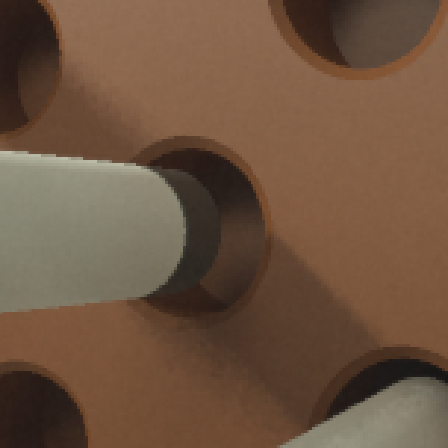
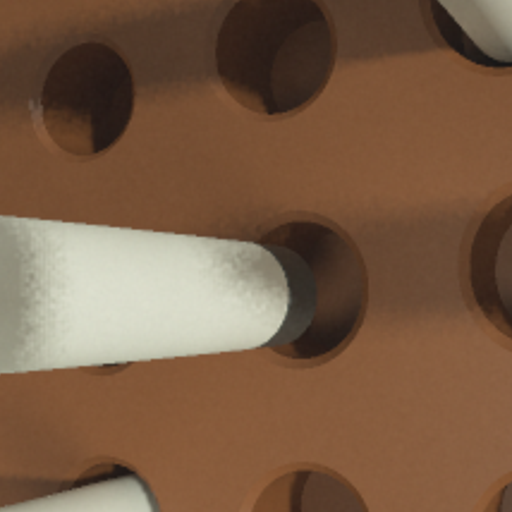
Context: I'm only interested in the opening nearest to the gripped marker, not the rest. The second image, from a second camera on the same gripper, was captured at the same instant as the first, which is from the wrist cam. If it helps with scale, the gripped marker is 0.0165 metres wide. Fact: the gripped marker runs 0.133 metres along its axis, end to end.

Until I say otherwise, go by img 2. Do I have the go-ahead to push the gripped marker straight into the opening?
Yes. It's lined up and straight, so slide it straight in.
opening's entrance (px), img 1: (184, 233)
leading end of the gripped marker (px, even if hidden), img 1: (168, 231)
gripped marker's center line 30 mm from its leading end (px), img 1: (62, 231)
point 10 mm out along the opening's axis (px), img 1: (156, 233)
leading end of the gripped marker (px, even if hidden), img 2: (274, 295)
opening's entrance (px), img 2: (296, 289)
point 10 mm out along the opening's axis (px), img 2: (273, 289)
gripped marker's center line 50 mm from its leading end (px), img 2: (108, 295)
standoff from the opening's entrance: 8.3 mm
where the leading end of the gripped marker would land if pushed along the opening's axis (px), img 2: (293, 295)
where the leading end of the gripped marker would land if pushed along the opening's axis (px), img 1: (191, 231)
